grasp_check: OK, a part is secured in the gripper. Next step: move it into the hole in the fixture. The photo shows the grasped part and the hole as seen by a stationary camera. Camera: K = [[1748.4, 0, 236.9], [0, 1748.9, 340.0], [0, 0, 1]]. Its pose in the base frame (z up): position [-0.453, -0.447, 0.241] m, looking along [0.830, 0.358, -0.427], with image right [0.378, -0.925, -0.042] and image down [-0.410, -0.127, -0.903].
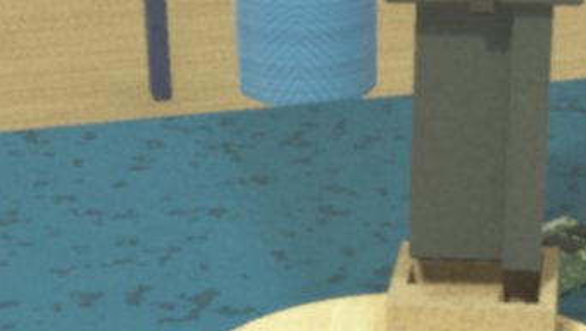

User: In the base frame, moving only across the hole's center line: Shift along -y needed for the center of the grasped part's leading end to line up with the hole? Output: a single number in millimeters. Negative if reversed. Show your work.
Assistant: Move right ≈ 0.2 mm, along [0.26, -0.97, 0.00]
Move to the far side ≈ 0.2 mm, along [0.97, 0.26, 0.00]
y: 0.2 × -0.97 + 0.2 × 0.26 = -0.1 mm
So: 0.1

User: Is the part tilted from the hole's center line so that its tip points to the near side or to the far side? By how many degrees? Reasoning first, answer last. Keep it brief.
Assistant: If it were straight, the part would be seen about 67° from end-on
It's seen about 76° from end-on
Its tail end leans 76 - 67 = 9° to the far side, so its tip points to the near side
So: 9° to the near side

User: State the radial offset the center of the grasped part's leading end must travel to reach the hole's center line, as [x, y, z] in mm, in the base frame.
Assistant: [0.3, -0.2, 0.0]

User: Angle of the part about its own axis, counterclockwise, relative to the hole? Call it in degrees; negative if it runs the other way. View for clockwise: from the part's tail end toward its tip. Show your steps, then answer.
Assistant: Across its tip, its midline runs from [414, 253] to [535, 258]
Matched to the hole, that would run from [414, 253] to [535, 259]
So it's rolled about 2° counterclockwise
So: 2

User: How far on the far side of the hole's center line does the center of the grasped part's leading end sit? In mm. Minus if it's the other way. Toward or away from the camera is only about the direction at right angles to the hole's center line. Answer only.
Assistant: -0.2
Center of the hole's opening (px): [475, 274]
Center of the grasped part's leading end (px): [474, 256]
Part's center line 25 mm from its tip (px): [478, 168]
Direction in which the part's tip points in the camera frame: [0.00, 0.96, 0.29]
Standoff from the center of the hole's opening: 5.8 mm
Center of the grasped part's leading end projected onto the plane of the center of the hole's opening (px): [474, 275]
